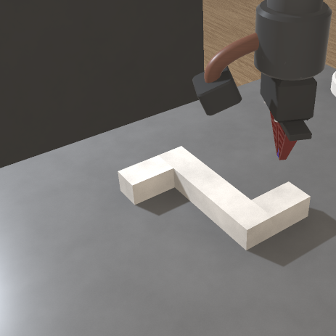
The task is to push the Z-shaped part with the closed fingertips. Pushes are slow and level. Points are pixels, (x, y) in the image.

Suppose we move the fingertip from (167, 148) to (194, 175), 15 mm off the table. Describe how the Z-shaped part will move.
It slides along with almost no turn.
